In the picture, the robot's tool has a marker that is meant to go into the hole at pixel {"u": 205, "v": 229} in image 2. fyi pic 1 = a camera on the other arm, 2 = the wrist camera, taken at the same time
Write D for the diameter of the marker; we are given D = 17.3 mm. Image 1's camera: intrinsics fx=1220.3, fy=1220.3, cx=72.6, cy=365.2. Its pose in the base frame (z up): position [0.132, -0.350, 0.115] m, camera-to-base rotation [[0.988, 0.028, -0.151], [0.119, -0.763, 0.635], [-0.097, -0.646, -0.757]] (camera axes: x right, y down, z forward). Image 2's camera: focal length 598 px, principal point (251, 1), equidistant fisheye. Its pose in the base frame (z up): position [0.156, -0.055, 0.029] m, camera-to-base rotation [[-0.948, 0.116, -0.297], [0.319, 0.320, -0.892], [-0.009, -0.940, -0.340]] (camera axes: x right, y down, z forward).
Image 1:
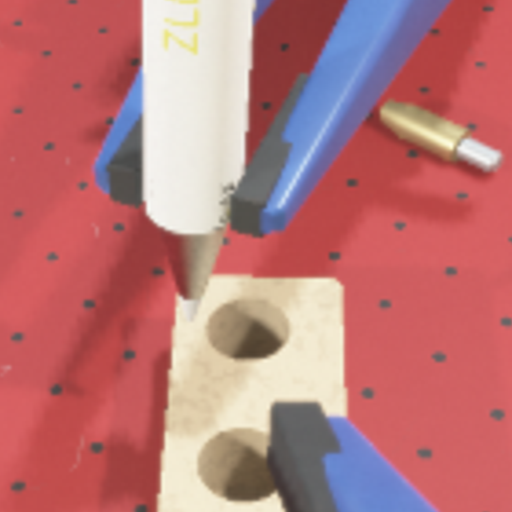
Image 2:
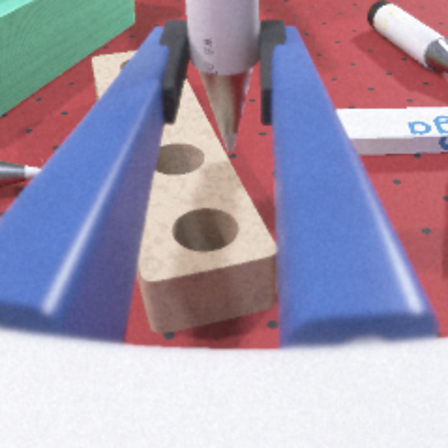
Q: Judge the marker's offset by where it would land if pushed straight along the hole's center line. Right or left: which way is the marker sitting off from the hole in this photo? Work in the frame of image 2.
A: right

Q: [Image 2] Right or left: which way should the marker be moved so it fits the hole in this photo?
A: left

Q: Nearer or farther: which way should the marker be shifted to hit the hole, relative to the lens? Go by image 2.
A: Nearer

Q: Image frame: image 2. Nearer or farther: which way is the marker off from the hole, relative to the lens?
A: Farther

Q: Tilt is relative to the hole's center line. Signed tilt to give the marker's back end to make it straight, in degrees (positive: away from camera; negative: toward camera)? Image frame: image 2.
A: +3°

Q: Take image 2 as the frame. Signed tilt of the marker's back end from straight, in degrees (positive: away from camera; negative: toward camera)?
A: -3°
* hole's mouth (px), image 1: (248, 328)
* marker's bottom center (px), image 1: (190, 318)
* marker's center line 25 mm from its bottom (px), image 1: (192, 221)
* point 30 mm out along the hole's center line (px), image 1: (249, 225)
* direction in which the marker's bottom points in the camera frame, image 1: [0.05, 0.68, 0.73]
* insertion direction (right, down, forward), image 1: [0.10, 0.65, 0.76]
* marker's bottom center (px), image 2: (230, 150)
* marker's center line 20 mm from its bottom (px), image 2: (226, 89)
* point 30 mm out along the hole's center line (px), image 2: (199, 136)
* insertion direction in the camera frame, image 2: [0.01, 0.94, 0.34]
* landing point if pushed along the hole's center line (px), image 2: (231, 195)
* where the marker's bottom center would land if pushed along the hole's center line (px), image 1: (192, 370)
